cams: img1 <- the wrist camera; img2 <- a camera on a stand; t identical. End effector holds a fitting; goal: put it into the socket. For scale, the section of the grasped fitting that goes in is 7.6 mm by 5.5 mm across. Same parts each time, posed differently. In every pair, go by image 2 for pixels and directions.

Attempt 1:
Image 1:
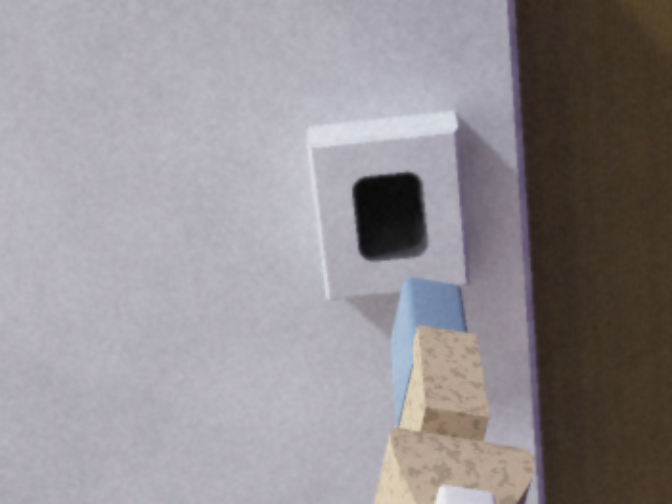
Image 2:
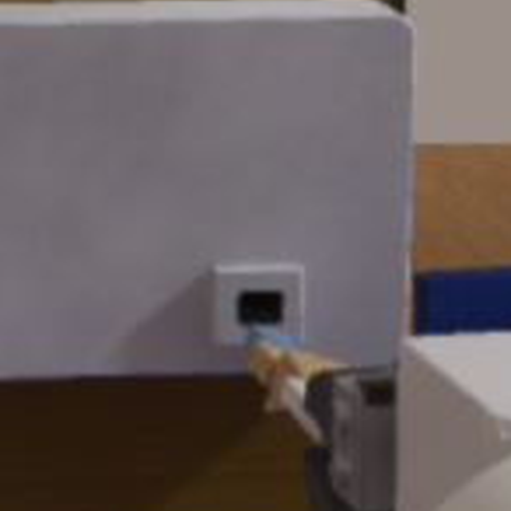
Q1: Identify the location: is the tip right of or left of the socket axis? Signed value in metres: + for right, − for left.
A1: -0.0028
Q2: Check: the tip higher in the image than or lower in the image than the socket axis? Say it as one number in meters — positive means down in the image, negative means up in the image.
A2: 0.0024
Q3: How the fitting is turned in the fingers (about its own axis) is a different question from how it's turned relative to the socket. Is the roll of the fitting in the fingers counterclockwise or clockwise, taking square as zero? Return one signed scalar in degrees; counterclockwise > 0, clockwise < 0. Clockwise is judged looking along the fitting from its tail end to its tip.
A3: -18

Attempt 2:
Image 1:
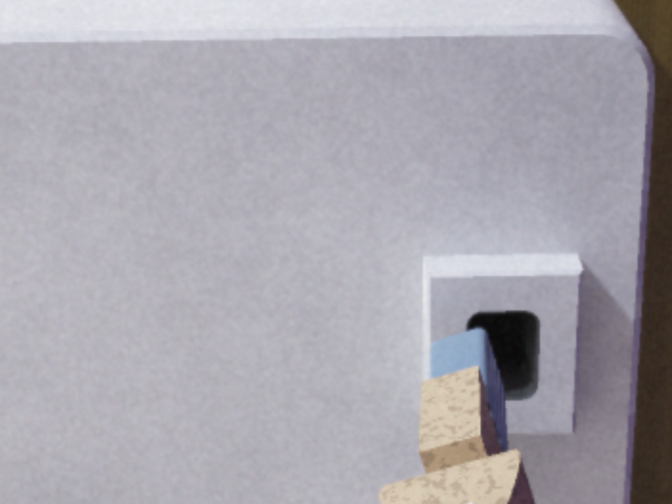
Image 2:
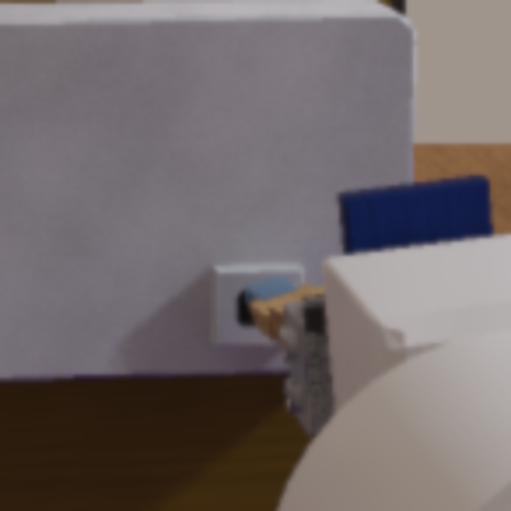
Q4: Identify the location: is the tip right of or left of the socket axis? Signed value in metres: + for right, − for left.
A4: 0.0002
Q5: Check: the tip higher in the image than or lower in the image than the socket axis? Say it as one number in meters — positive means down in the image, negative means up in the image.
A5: -0.0036
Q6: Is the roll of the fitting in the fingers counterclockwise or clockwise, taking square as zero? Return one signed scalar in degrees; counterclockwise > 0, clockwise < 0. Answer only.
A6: 11

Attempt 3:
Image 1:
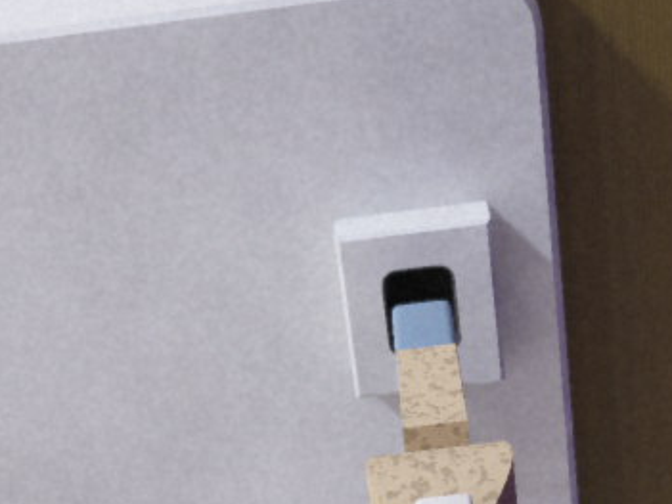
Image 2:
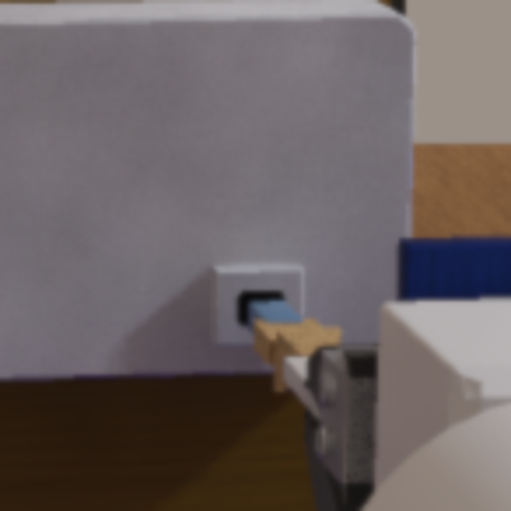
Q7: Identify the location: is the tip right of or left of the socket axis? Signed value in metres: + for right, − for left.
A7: 0.0000
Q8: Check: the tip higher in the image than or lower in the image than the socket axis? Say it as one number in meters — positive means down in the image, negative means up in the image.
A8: 0.0000
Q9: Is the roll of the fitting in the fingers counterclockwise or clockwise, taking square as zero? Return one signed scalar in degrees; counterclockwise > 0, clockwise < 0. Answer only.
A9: 0

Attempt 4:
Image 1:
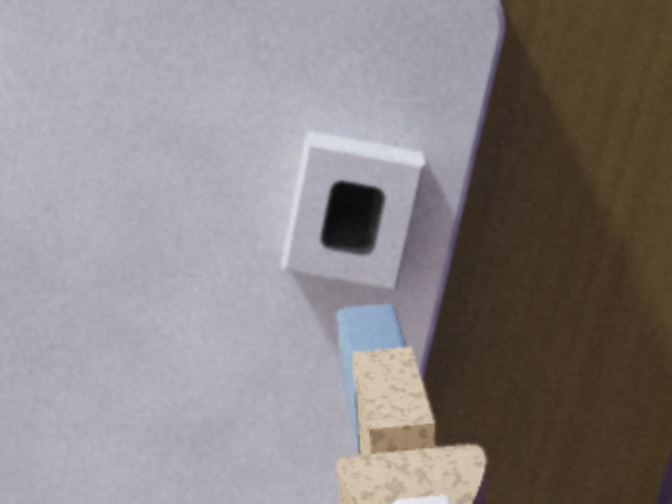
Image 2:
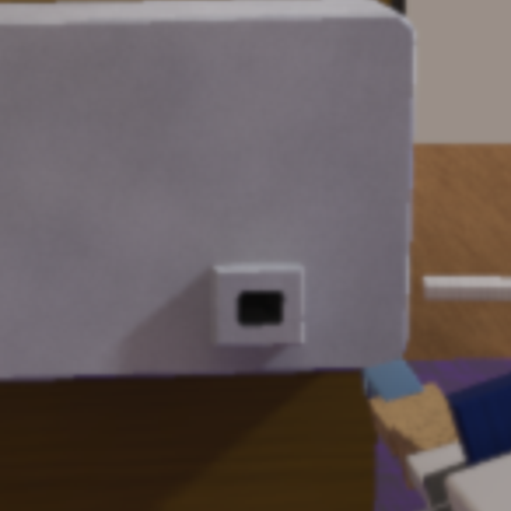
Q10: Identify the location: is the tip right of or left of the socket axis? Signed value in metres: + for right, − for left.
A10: 0.0088
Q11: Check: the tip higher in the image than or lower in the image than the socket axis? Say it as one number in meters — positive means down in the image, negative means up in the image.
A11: -0.0017

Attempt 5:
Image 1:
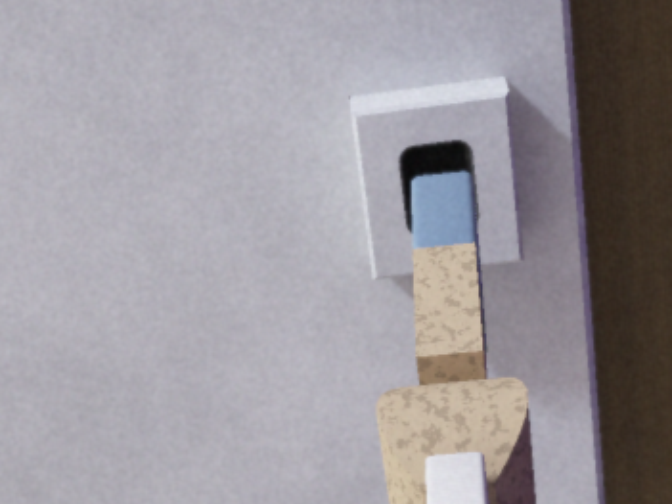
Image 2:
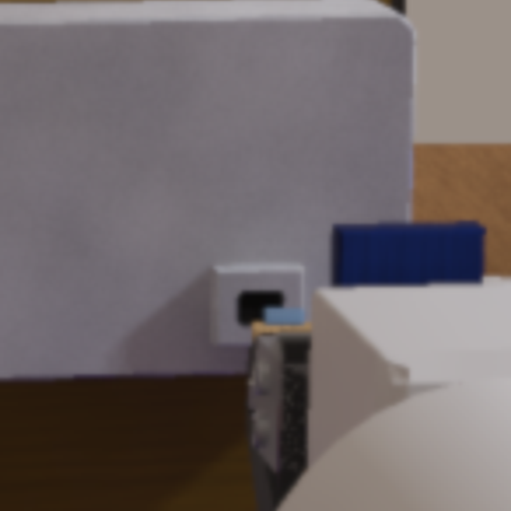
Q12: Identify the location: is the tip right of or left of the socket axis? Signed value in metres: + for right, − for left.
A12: 0.0021
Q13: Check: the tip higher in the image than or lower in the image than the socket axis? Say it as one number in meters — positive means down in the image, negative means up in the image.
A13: 0.0001
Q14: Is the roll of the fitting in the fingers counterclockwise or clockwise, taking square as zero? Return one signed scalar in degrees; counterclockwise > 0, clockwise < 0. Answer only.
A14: 0
